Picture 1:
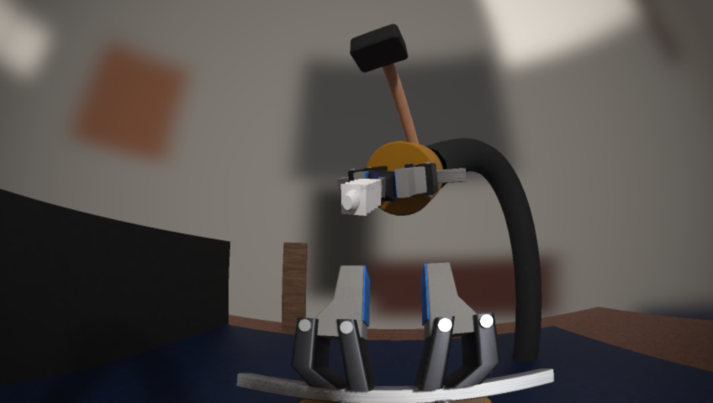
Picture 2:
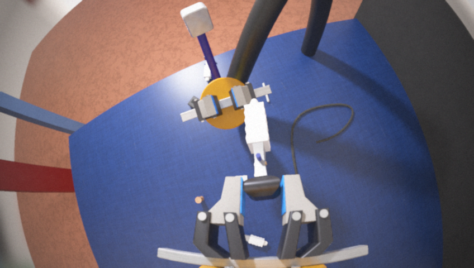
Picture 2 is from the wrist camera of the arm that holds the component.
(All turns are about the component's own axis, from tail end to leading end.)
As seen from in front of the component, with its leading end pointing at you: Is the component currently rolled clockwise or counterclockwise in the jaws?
Clockwise

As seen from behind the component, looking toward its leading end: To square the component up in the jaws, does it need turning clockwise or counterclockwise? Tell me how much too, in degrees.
Clockwise, 6°
